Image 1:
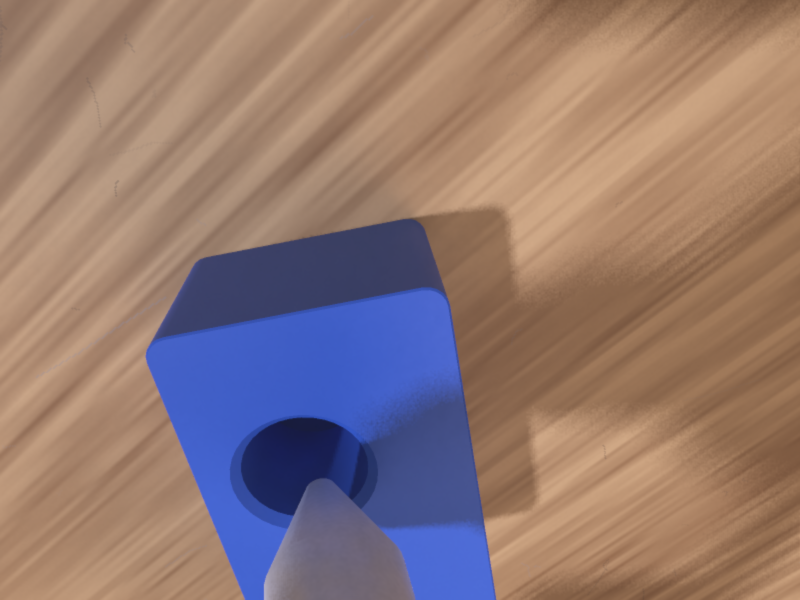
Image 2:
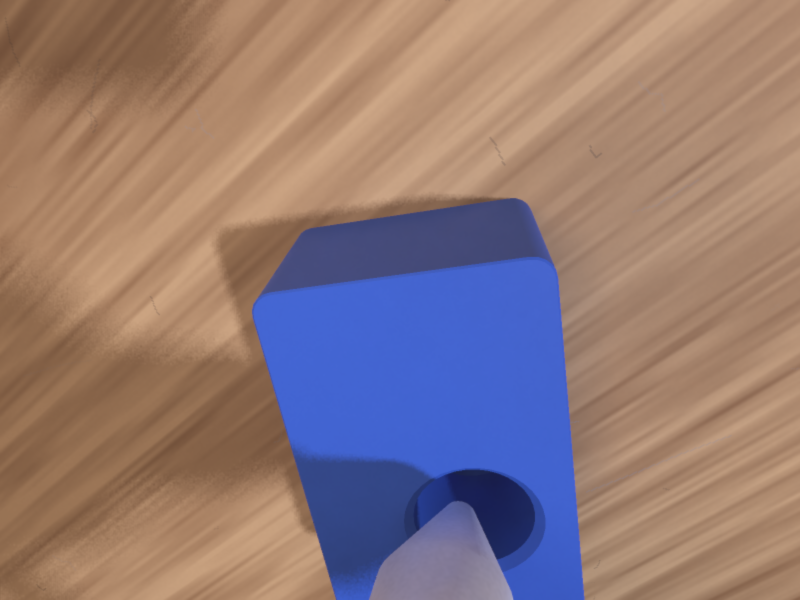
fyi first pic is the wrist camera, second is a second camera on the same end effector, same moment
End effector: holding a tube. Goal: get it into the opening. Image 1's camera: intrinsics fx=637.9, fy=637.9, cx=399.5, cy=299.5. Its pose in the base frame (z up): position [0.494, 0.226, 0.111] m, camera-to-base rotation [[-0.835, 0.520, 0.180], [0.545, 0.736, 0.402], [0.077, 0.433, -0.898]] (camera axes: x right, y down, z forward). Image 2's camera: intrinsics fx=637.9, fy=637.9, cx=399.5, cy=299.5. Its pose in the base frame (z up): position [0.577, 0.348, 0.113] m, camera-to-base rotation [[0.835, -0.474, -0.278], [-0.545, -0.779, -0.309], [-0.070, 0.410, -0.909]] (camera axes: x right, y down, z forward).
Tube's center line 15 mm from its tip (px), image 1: (333, 565)
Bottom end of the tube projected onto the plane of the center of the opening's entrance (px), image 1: (321, 487)
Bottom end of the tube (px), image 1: (320, 490)
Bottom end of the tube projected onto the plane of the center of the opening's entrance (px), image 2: (460, 511)
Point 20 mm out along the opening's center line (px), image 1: (296, 578)
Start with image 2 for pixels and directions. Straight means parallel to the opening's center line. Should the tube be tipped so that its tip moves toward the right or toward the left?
Its tip should move toward the left.
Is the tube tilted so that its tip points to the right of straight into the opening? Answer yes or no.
yes
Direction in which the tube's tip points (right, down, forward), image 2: [0.22, -0.37, 0.90]
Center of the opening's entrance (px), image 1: (304, 475)
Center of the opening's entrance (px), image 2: (474, 524)
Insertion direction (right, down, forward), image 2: [0.07, -0.41, 0.91]
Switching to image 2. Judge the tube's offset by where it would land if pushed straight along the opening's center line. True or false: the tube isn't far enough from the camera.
True
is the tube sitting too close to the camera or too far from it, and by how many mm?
too close to the camera, 2.9 mm
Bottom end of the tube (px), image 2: (460, 513)
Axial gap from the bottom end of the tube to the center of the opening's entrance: 0.5 mm
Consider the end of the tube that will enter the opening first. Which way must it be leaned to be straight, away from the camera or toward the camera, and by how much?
Toward the camera, 3°
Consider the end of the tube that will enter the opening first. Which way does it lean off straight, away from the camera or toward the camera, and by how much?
Away from the camera, 3°
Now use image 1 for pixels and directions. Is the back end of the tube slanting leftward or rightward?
It slants rightward.
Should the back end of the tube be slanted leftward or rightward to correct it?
It should be slanted leftward.
